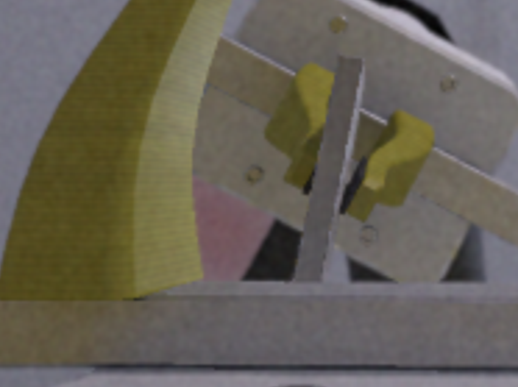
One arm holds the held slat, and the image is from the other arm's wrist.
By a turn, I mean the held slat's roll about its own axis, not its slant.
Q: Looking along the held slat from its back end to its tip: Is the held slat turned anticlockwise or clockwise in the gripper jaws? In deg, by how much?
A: 18 deg clockwise

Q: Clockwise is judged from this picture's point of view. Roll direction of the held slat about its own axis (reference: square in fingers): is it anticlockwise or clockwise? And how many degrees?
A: 18 deg anticlockwise
